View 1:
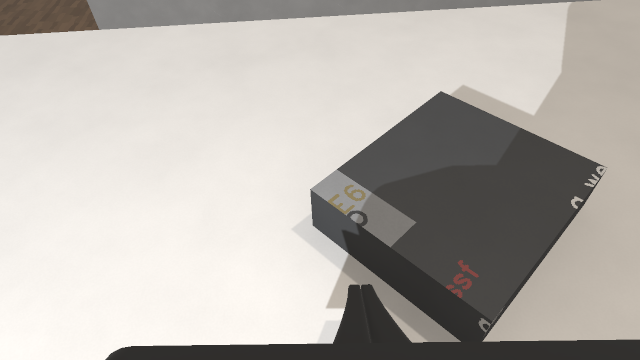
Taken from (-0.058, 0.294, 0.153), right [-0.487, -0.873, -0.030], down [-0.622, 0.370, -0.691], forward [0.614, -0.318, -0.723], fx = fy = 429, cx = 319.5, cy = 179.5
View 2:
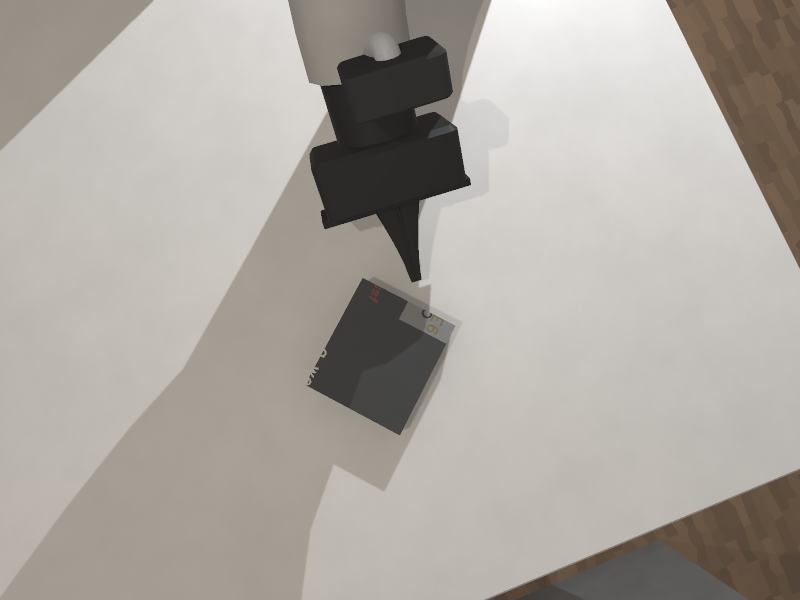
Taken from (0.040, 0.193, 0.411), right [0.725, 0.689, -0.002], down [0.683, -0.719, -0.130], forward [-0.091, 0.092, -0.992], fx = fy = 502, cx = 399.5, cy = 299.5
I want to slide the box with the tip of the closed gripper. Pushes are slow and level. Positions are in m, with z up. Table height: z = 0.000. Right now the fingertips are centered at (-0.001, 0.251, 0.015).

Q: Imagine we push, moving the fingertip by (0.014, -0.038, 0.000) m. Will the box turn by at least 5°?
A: No.

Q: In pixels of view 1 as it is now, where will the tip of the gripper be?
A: (421, 233)

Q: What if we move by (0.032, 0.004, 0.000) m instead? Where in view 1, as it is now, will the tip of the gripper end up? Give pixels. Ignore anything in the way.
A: (306, 246)

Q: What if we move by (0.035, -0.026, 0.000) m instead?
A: (367, 210)

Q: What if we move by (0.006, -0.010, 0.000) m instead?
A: (374, 280)
